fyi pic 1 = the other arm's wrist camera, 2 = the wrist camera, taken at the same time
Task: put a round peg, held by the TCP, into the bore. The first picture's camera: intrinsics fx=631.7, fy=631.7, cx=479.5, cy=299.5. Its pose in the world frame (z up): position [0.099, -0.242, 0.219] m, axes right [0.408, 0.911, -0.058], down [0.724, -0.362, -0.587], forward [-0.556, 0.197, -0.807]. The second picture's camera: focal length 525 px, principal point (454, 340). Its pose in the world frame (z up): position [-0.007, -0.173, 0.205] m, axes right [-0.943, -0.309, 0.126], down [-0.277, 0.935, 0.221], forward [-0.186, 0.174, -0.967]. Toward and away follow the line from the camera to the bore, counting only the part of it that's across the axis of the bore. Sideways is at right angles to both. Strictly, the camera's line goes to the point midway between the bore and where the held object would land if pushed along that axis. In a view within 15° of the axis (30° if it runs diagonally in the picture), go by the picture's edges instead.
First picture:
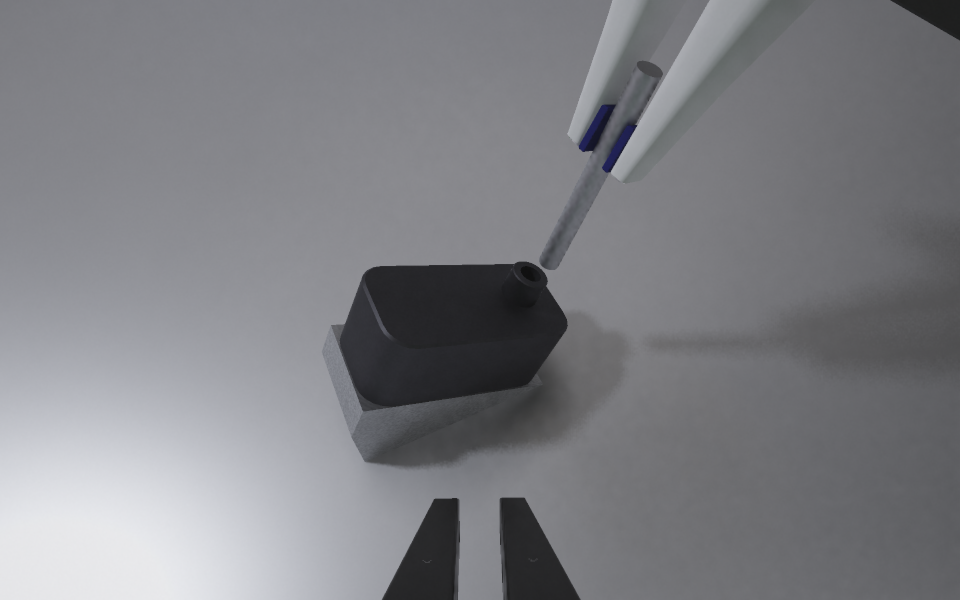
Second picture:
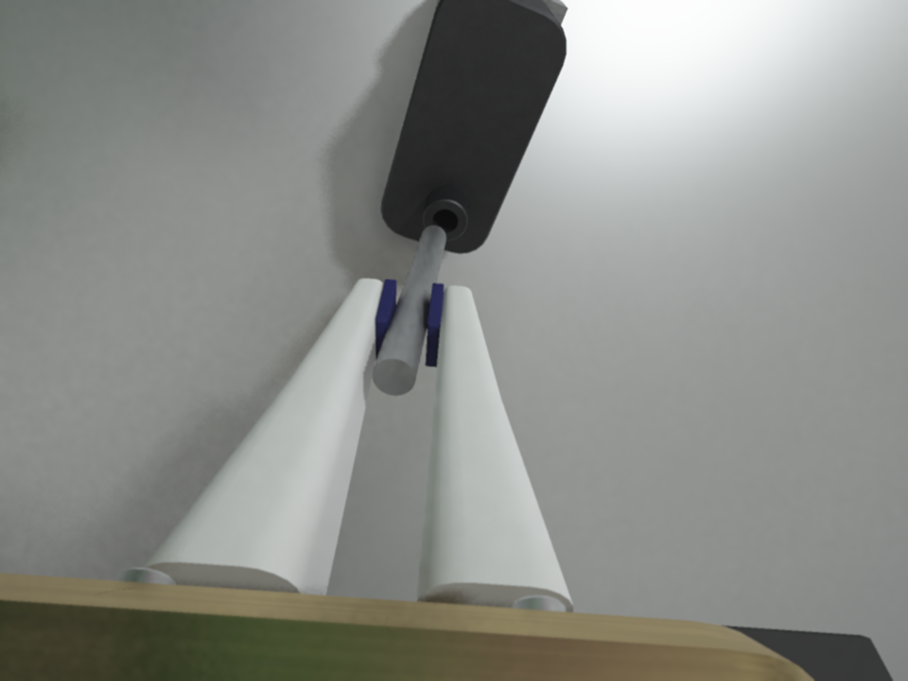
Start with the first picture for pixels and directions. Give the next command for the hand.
Tilt the round peg's back end 3° to the right and 10° away from the viewer, pivoting on its tip. Shift the round peg 3.2 mm to the left. Then push it straight in.
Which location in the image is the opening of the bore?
(530, 273)
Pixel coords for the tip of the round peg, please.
(548, 262)
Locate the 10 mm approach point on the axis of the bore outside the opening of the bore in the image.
(543, 253)
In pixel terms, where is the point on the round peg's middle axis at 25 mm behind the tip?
(575, 210)
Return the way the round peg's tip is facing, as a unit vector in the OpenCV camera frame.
[-0.26, 0.61, 0.75]
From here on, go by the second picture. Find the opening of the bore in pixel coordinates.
(445, 221)
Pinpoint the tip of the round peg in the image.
(433, 237)
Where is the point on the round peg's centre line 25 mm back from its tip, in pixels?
(425, 268)
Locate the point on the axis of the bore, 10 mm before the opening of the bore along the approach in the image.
(443, 237)
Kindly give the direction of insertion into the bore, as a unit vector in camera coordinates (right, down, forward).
[0.03, -0.63, 0.77]
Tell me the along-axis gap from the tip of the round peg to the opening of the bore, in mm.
7.9 mm
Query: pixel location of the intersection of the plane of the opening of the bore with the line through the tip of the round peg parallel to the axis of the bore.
(435, 225)
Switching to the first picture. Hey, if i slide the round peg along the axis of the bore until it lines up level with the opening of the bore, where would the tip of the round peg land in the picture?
(538, 278)
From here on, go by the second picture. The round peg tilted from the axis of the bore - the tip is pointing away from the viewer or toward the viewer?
away
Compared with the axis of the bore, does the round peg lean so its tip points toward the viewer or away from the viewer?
away
